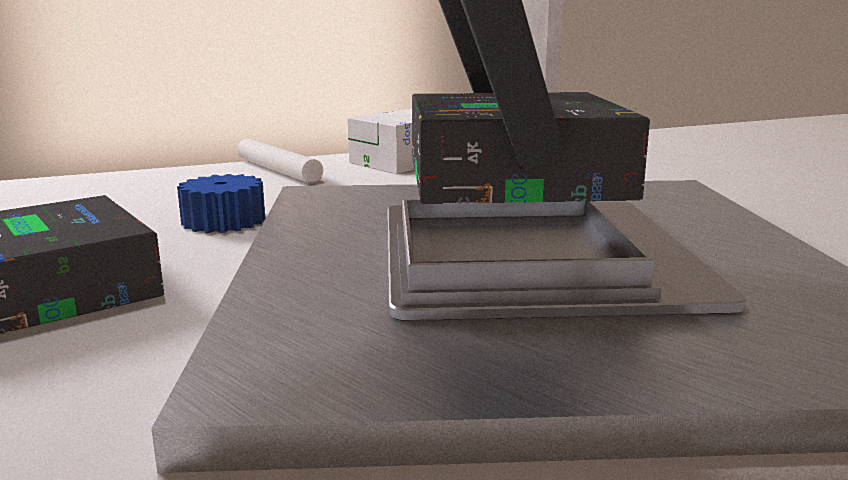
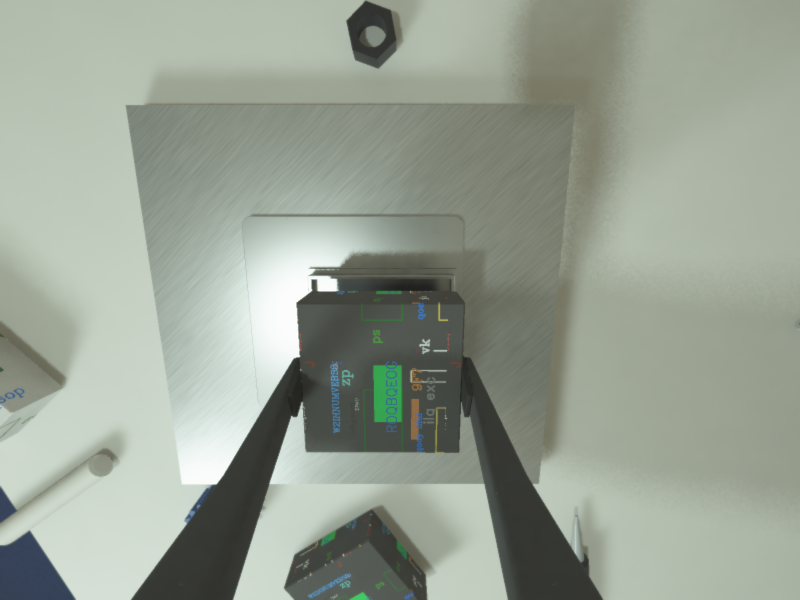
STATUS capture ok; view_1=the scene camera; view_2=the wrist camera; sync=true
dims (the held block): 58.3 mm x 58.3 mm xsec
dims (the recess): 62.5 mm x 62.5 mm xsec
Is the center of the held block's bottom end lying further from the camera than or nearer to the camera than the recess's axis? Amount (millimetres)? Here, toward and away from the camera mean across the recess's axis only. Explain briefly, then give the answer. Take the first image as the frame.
The first image: leading end at [513, 177], recess at [511, 225]
The second image: leading end at [384, 359], recess at [381, 346]
Let g be the gap along the axis, d the offset away from the first image's camera, and s the offset to the right in the first image
s ≈ 0.0 mm
In the first image it looks 14.2 mm out along the axis: 0.96 g + 0.29 d = 14.2
In the second image it looks 1.8 mm across the axis (right is positive): -1.0 d + 0.03 s = 1.8
Solving: g = 15.3 mm, d = -1.8 mm
Answer: 1.8 mm nearer
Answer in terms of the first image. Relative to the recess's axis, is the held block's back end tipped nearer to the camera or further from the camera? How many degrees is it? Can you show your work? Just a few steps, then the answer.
Leading end at [513, 177]
10 mm back along its center line: [514, 144]
If it were straight, that would be at [514, 144]
The difference has a component of 0.0 px further from the camera
At about 0.64 px/mm, that's 0.0 / 0.64 = 0.0 mm
Its back end leans asin(0.0 / 10) = 0° that way
Answer: 0°
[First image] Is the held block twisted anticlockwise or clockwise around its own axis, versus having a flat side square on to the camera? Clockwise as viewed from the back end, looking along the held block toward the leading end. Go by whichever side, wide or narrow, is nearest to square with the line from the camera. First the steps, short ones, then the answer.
Across its leading end, its midline runs from [417, 179] to [607, 176]
Square to the camera, that would run from [418, 175] to [611, 180]
So it's rolled about 10° anticlockwise
Answer: anticlockwise
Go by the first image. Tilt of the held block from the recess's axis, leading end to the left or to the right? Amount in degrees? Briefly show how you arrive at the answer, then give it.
Leading end at [513, 177]
10 mm back along its center line: [514, 144]
If it were straight, that would be at [514, 144]
The difference has a component of 0.0 px to the left
At about 3.42 px/mm, that's 0.0 / 3.42 = 0.0 mm
Its back end leans asin(0.0 / 10) = 0° that way
Answer: 0°
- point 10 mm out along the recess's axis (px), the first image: [512, 193]
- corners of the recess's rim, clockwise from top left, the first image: [406, 200], [585, 197], [646, 257], [413, 261]
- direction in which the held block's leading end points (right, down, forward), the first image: [0.01, 0.95, 0.30]
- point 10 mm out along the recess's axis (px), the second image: [380, 353]
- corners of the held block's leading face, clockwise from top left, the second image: [312, 292], [454, 292], [450, 420], [319, 420]
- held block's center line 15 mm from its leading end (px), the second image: [382, 373]
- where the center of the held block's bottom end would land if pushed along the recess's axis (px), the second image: [385, 346]
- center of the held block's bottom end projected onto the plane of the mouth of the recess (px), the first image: [511, 226]
